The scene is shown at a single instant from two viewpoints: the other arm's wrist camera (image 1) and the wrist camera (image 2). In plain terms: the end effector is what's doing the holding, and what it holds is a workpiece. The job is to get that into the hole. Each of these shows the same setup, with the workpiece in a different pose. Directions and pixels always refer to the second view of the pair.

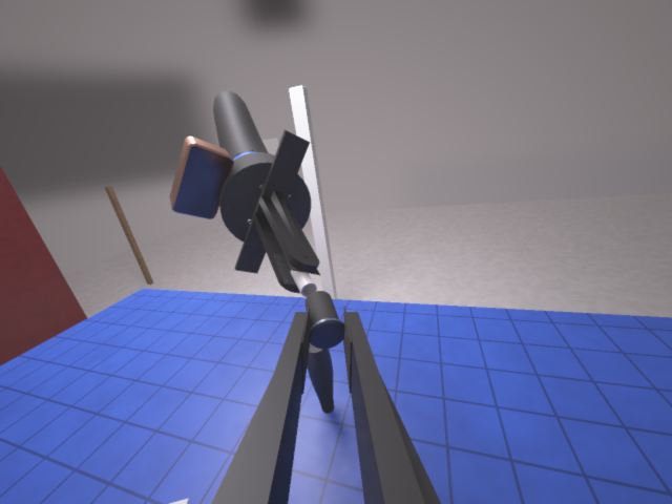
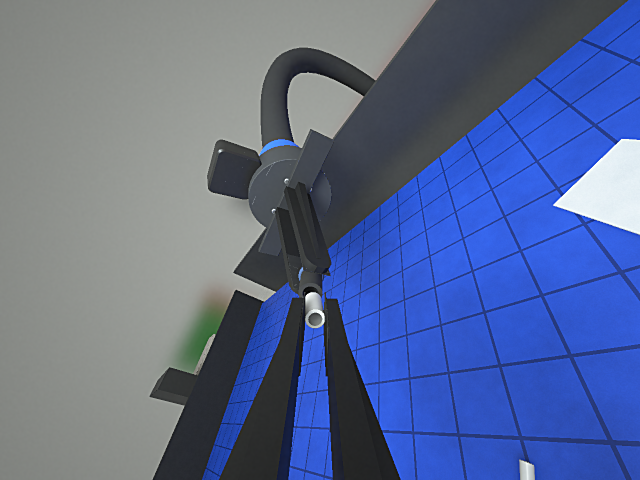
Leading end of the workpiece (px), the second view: [312, 300]
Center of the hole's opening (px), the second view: [310, 293]

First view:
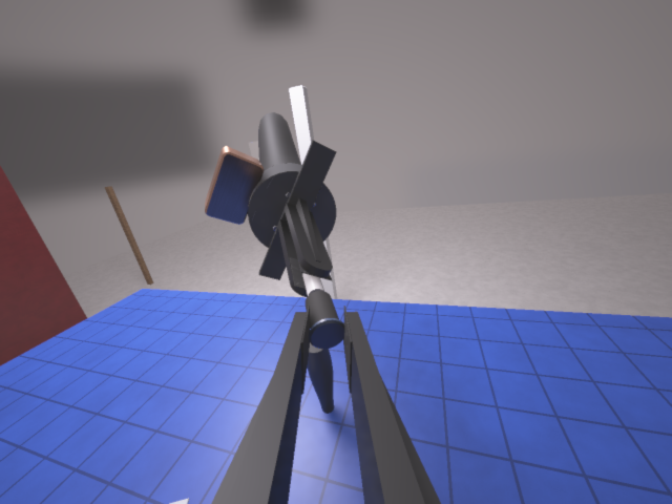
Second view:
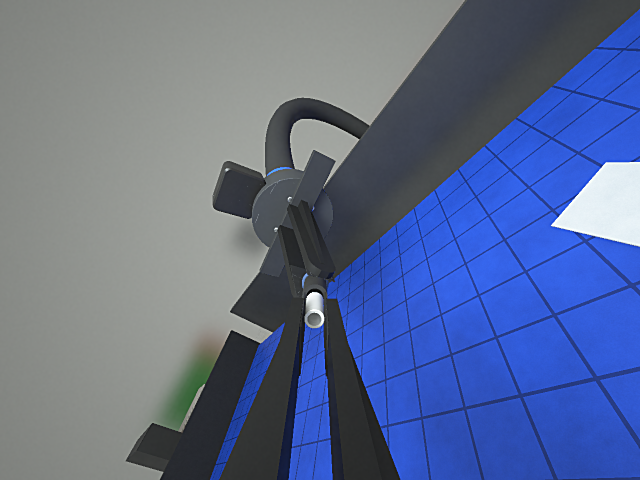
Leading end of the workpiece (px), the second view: [314, 300]
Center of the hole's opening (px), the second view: [314, 296]
